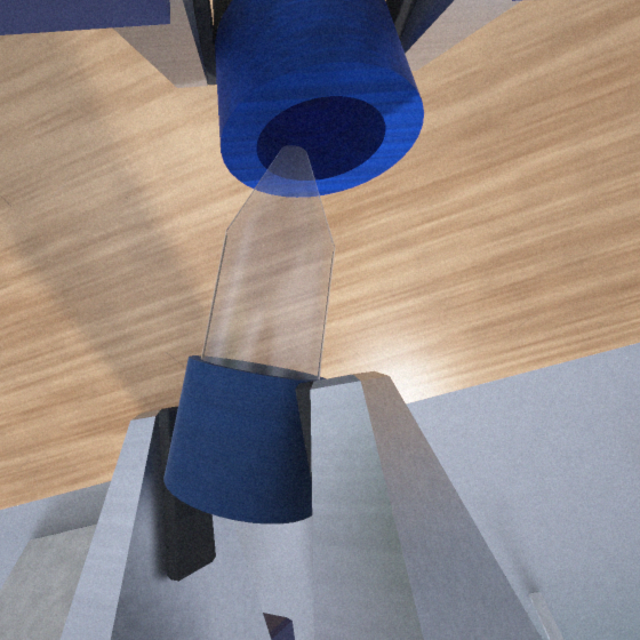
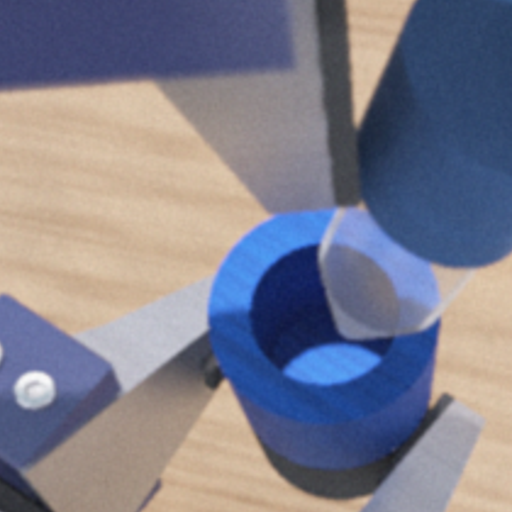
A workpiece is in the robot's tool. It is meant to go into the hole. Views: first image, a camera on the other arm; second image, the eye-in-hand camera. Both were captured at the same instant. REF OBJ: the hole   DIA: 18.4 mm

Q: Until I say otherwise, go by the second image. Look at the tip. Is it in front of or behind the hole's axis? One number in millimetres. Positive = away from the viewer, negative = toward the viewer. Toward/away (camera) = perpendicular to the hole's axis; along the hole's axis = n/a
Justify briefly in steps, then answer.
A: The second image: tip at (351, 324), hole at (324, 312)
The first image: tip at (294, 151), hole at (320, 144)
Let g be the gap along the axis, d the offset away from the second image's camera, and s the offset to the right in the second image
s ≈ 3.0 mm
In the second image it looks -1.9 mm out along the axis: 0.44 g + 0.9 d - 0.03 s = -1.9
In the first image it looks 0.2 mm out along the axis: 0.79 g + 0.54 d + 0.29 s = 0.2
Solving: g = 0.8 mm, d = -2.4 mm
Final answer: -2.4

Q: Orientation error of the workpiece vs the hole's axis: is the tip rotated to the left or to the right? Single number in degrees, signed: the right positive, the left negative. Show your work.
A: Tip at (351, 324)
30 mm back along its center line: (448, 174)
If it were straight, that would be at (336, 171)
The difference has a component of 112.1 px to the right
At about 11.48 px/mm, that's 112.1 / 11.48 = 9.8 mm
Its rear end leans asin(9.8 / 30) = 19° that way, so its tip points to the left
Final answer: -19

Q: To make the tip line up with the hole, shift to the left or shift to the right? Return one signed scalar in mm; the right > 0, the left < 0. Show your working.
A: Tip at (351, 324), hole at (324, 312)
Gap along the axis ≈ 0.7 mm
Pushed straight in, it lands at (351, 327)
Its miss has a component of 25.0 px to the right
Scale that way ≈ 8.25 px/mm
Offset = 25.0 / 8.25 = 3.0 mm
Final answer: -3.0

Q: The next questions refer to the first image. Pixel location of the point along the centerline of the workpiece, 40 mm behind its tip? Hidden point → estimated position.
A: (245, 462)

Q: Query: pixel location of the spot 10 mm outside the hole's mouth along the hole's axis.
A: (332, 204)

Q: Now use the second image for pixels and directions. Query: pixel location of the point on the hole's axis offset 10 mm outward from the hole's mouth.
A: (317, 270)

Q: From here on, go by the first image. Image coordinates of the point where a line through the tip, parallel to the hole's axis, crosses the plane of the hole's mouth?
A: (293, 147)

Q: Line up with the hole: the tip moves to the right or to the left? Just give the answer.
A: Right
